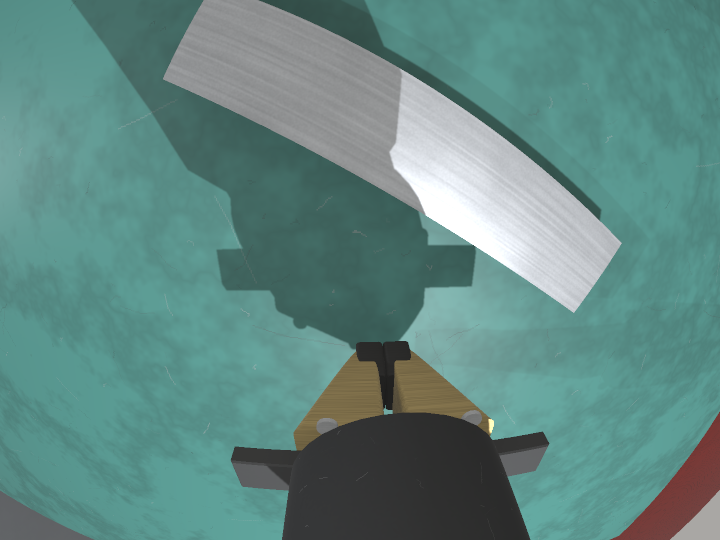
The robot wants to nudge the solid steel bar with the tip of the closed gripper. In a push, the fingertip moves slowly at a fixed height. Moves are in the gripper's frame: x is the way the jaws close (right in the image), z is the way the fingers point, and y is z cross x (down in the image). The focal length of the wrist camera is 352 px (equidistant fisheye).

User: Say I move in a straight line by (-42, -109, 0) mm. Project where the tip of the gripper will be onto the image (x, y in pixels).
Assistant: (250, 63)

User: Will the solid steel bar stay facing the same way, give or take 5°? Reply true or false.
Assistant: false

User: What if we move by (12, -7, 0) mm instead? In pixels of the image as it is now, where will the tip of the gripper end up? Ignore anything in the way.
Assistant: (412, 343)

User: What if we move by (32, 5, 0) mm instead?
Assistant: (457, 364)

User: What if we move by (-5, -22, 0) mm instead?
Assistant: (368, 311)
